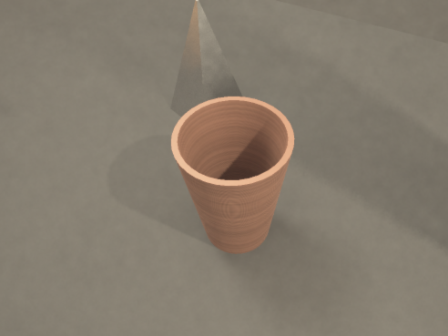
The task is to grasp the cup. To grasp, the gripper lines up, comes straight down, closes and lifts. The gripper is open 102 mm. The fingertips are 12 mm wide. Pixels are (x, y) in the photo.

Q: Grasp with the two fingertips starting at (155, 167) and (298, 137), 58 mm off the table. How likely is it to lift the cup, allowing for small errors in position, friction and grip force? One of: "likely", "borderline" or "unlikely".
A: borderline
